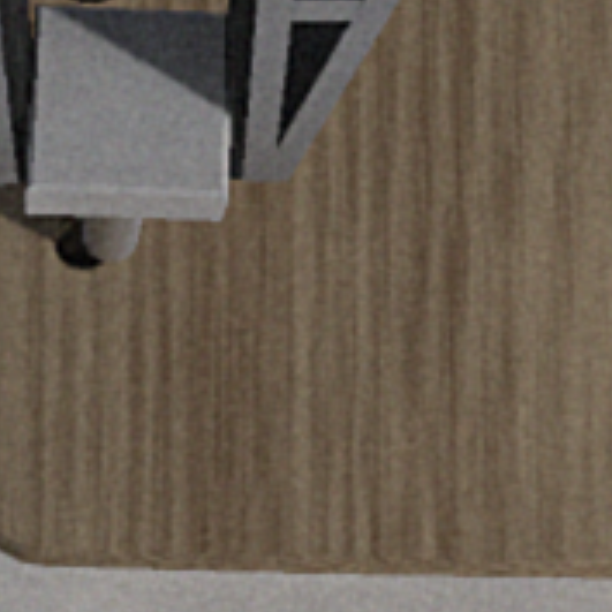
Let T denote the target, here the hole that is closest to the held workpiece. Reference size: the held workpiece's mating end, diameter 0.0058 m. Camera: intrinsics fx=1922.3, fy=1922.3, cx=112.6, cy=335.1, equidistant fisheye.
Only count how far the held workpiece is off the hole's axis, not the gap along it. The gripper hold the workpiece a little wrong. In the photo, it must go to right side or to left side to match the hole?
Left side
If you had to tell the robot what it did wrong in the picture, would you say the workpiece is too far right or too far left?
I'd say it's too far right.
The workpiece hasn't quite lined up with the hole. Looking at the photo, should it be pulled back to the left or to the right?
It should be pulled back to the left.
